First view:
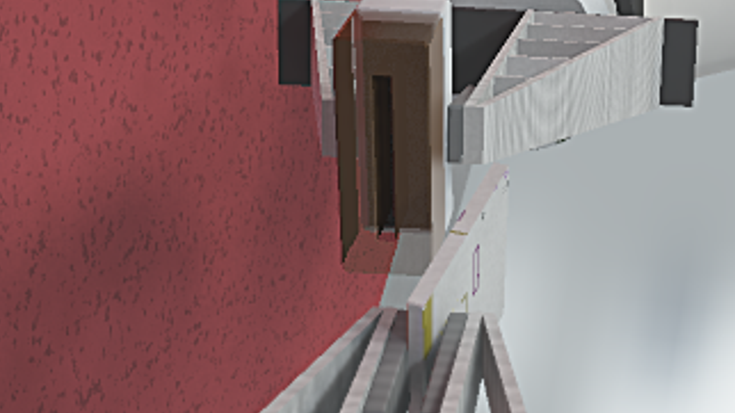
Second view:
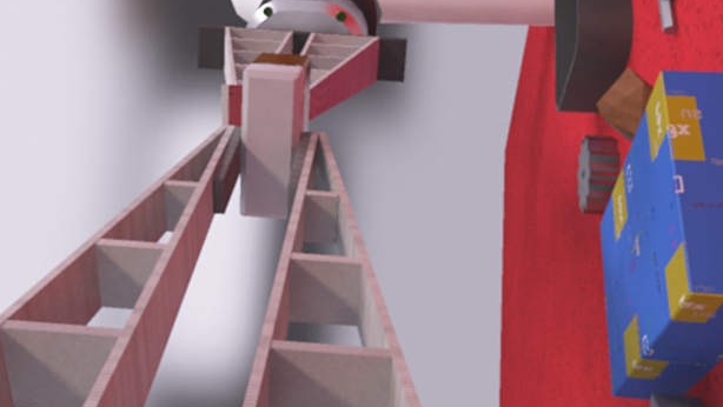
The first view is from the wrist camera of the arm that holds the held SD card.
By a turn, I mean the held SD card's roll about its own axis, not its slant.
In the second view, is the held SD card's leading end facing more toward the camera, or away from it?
toward
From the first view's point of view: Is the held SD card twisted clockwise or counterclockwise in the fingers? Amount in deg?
clockwise, 2°
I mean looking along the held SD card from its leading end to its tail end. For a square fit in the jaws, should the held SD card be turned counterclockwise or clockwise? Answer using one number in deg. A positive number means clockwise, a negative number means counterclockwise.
2
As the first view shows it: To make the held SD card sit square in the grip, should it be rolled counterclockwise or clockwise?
counterclockwise
